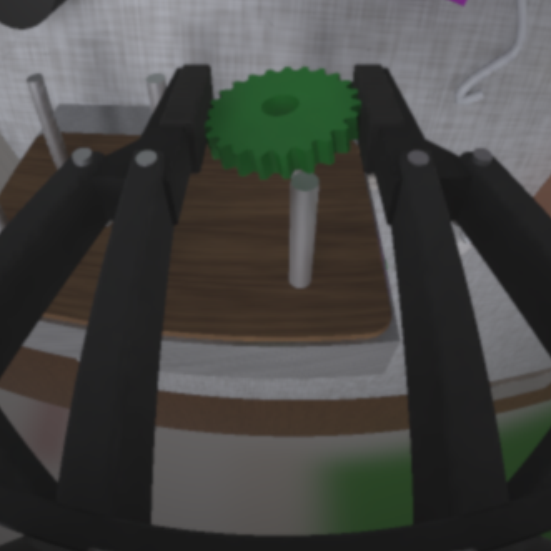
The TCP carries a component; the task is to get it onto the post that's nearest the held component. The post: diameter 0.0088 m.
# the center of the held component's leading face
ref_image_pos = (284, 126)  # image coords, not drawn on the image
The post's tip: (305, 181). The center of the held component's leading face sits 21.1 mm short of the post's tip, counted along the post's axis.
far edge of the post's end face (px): (304, 171)
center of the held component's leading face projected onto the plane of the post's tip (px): (283, 180)
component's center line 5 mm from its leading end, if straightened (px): (284, 112)

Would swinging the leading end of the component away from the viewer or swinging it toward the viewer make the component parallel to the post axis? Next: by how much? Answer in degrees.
1.1 degrees away

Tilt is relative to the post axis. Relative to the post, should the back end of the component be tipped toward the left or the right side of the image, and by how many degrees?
Toward the right side, 8.7 degrees

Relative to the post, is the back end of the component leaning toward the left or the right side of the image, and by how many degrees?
Toward the left side, 8.7 degrees
